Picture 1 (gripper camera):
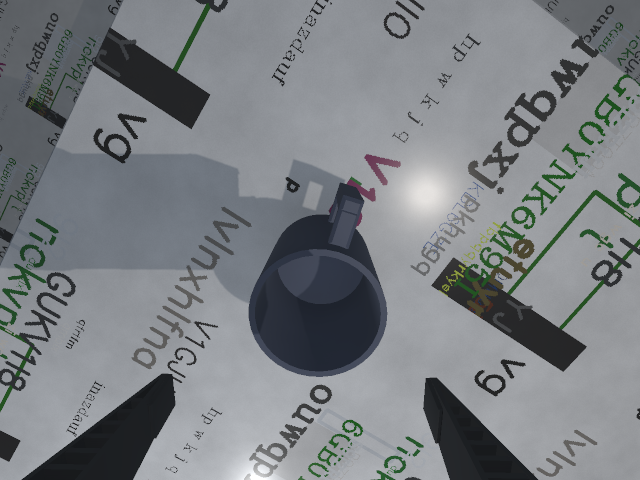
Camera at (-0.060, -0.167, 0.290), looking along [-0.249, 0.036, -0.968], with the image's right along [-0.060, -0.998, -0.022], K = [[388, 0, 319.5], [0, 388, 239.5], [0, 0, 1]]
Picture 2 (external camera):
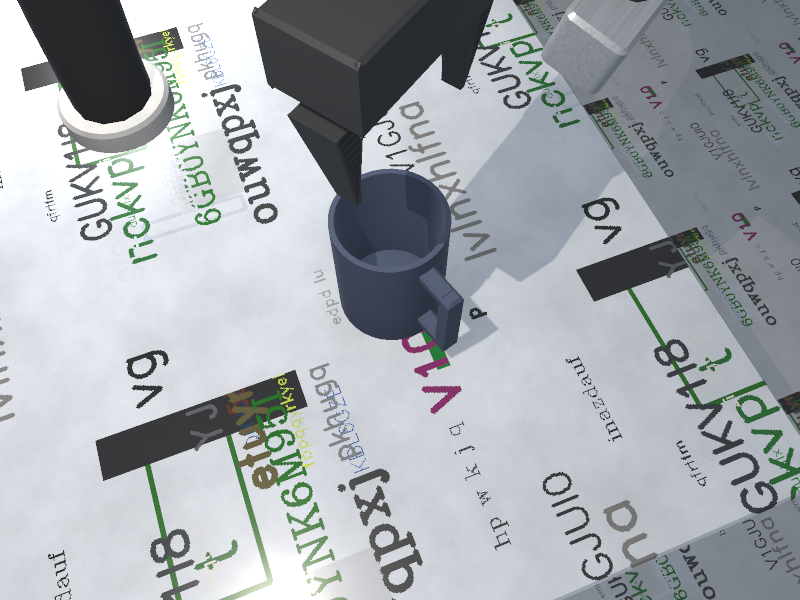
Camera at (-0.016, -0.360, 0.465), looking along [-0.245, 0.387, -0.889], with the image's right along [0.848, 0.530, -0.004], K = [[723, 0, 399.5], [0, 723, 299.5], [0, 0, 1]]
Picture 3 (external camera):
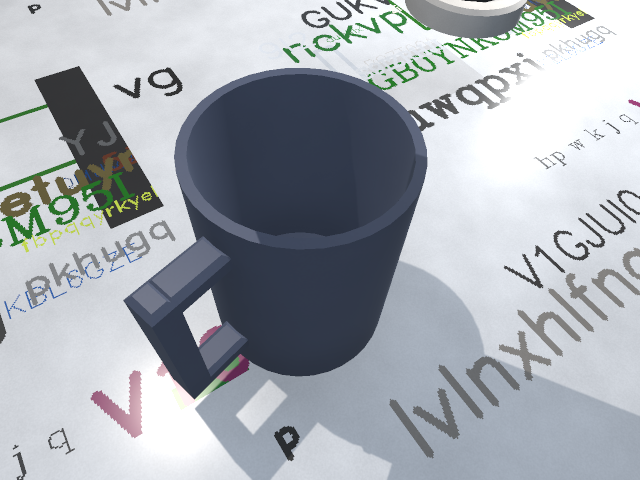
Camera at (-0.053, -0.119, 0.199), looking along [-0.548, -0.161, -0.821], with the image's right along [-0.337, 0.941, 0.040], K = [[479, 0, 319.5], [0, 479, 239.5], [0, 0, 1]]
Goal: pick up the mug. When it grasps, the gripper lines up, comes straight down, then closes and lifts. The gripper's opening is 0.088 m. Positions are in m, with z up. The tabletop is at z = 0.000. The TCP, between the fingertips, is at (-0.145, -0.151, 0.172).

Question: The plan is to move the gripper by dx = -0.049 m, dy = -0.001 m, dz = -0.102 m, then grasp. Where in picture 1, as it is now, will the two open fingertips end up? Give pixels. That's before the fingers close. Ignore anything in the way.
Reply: (248, 356) and (386, 358)

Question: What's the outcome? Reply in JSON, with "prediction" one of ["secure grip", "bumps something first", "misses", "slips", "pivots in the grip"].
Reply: {"prediction": "slips"}
